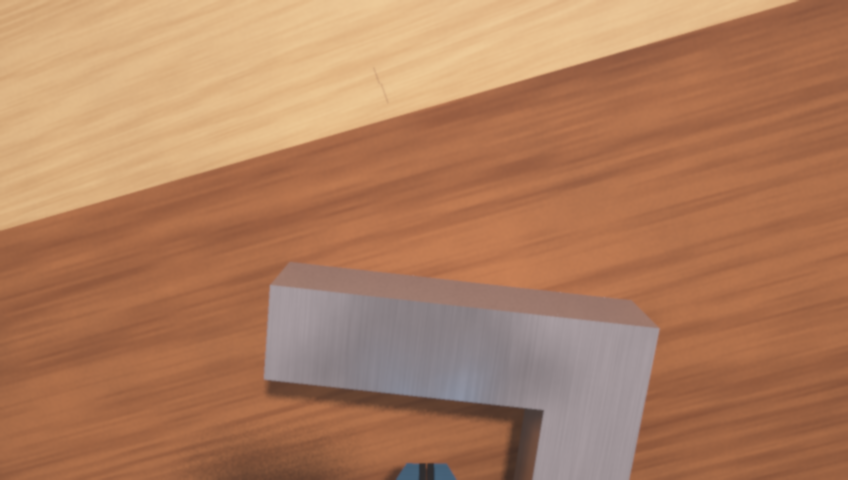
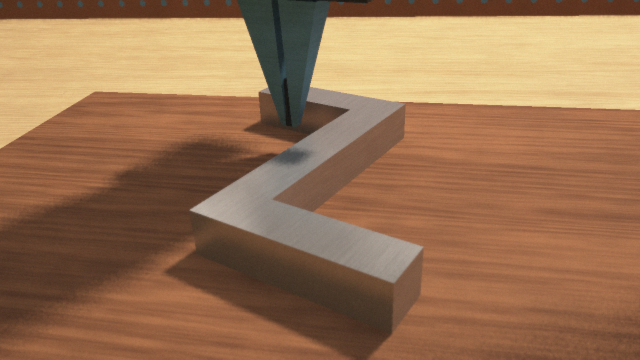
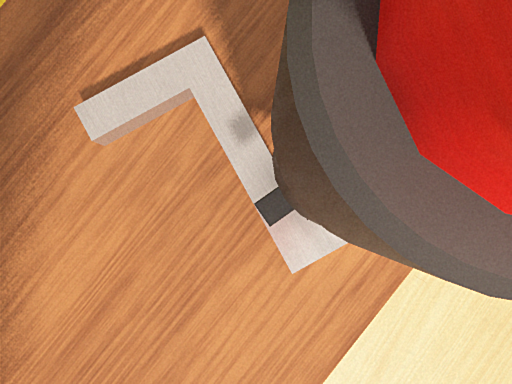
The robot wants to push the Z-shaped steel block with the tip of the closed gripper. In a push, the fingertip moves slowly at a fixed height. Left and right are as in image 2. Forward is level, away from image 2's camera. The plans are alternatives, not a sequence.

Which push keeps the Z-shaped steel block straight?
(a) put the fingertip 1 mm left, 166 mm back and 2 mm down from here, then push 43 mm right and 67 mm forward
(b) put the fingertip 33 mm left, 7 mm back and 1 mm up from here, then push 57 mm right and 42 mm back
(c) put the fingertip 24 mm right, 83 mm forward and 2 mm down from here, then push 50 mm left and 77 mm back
(b)

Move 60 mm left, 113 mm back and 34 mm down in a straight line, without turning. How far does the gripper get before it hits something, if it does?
About 58 mm

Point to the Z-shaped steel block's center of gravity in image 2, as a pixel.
(318, 166)

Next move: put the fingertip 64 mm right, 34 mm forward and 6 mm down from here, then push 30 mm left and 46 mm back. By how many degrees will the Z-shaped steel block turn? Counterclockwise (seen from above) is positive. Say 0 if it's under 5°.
0

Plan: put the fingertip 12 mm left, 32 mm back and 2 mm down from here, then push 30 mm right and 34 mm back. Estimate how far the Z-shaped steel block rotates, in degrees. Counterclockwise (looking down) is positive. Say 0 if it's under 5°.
11

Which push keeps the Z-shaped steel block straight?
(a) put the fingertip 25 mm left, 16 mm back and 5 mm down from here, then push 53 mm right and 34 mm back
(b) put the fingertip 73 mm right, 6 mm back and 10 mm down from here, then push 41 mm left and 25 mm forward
(a)

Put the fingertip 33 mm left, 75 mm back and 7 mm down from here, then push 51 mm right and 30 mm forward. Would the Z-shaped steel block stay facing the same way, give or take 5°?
No

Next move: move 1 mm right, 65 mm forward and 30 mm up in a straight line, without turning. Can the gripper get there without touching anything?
Yes.

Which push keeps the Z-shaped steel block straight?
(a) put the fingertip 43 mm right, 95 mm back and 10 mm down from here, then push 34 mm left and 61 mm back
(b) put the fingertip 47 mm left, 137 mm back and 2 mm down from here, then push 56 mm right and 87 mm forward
(b)

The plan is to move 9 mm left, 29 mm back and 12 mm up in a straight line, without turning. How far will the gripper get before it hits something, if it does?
All the way

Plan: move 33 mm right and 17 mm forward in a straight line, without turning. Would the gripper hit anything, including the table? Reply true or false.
true
